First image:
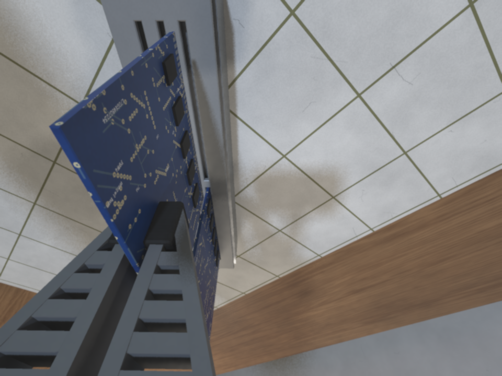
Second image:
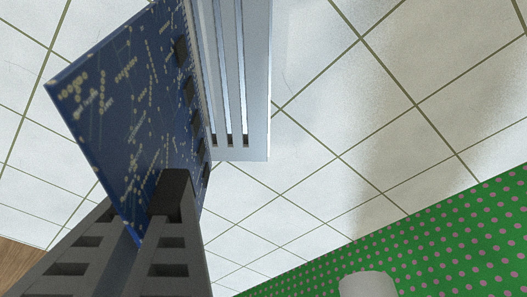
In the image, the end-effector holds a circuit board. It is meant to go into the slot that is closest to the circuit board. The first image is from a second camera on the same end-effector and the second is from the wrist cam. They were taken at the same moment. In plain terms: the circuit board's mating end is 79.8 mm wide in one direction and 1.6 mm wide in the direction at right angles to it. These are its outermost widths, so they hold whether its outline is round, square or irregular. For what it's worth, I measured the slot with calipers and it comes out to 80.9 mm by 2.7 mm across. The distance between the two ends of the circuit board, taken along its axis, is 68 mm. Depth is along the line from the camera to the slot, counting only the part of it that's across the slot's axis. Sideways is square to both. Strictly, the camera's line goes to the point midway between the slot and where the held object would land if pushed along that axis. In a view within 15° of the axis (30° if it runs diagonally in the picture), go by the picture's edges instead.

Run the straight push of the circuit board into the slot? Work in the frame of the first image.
Yes. It's lined up and straight, so slide it straight in.
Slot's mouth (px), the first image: (196, 118)
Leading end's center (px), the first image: (191, 133)
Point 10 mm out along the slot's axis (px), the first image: (193, 128)
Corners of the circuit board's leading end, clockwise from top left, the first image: (171, 37), (175, 37), (203, 194), (200, 194)
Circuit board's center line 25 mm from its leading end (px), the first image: (178, 167)
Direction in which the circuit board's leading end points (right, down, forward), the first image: [0.01, -0.67, 0.74]
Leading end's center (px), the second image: (198, 95)
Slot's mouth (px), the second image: (204, 79)
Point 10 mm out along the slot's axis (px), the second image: (200, 89)
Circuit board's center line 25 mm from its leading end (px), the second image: (184, 131)
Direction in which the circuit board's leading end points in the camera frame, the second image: [0.01, -0.66, 0.75]
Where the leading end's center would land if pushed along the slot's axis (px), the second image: (204, 78)
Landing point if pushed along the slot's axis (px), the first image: (196, 118)

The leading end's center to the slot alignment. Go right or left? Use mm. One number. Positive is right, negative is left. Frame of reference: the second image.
0.1
